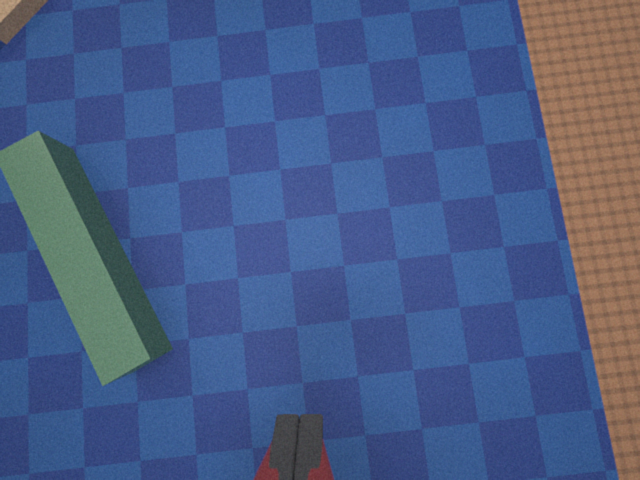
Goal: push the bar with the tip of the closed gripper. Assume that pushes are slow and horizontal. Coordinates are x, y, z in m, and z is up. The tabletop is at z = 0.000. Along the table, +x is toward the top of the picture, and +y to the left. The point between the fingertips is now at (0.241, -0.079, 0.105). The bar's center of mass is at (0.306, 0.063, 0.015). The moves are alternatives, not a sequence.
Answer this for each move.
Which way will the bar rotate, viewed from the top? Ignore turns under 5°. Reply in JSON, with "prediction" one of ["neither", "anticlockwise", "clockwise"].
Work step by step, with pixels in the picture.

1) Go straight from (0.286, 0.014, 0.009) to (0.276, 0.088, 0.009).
Center of mass: (86, 254)
Path: (164, 286) to (47, 302)
Looking along the push, its line passes 0.026 m left of the center of mass.
Pushing on the left turns it clockwise.
Answer: {"prediction": "clockwise"}

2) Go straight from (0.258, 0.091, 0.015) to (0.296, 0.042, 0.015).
Center of mass: (86, 254)
Path: (33, 331) to (117, 269)
Looking along the push, its line passes 0.020 m right of the center of mass.
Pushing on the right turns it counterclockwise.
Answer: {"prediction": "anticlockwise"}

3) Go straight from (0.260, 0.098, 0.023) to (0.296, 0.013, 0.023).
Center of mass: (86, 254)
Path: (10, 329) to (157, 268)
Looking along the push, its line passes 0.028 m right of the center of mass.
Pushing on the right turns it counterclockwise.
Answer: {"prediction": "anticlockwise"}

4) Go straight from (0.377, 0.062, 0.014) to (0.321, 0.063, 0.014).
Center of mass: (86, 254)
Path: (96, 145) to (88, 230)
The line of the push goes through the center of mass.
The fingertip meets that side 59° from head-on, so it slides along it, and the force ends up right of the center of mass.
That turns it counterclockwise.
Answer: {"prediction": "anticlockwise"}

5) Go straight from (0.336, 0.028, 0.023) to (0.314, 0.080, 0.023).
Center of mass: (86, 254)
Path: (137, 204) to (50, 239)
Looking along the push, its line passes 0.014 m right of the center of mass.
Pushing on the right turns it counterclockwise.
Answer: {"prediction": "anticlockwise"}

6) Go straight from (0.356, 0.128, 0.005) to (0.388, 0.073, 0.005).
Center of mass: (86, 254)
Path: (8, 181) to (91, 136)
Looking along the push, its line passes 0.076 m left of the center of mass.
Pushing on the left turns it clockwise.
Answer: {"prediction": "clockwise"}

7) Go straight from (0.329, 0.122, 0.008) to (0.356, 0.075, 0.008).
Center of mass: (86, 254)
Path: (7, 220) to (81, 179)
Looking along the push, its line passes 0.050 m left of the center of mass.
Pushing on the left turns it clockwise.
Answer: {"prediction": "clockwise"}

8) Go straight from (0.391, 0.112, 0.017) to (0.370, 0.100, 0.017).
Center of mass: (86, 254)
Path: (21, 124) to (35, 154)
The line of the push goes through the center of mass.
That leaves almost no lever to turn it.
Answer: {"prediction": "neither"}
